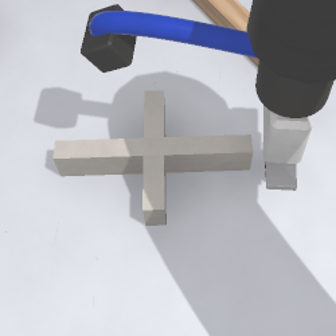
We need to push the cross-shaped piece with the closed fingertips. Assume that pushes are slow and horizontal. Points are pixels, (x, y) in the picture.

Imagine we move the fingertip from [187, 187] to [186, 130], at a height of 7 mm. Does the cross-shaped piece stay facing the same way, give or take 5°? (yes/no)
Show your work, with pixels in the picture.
In the picture, it goes mostly up.
The center of mass is at [155, 155]. Projected to the push's height, it's at [155, 160].
The push's line passes right of the center of mass.
Pushing up, right of the center of mass, turns it counterclockwise.
Answer: no
